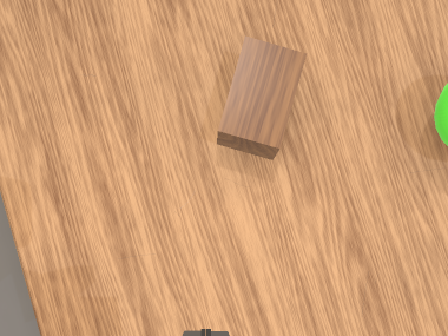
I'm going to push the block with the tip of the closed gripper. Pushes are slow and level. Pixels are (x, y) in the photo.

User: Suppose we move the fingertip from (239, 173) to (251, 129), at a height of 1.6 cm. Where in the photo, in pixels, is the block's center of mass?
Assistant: (259, 101)

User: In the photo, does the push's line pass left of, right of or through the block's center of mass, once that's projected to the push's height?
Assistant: Through it

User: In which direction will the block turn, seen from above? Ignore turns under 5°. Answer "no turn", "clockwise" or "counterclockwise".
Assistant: no turn
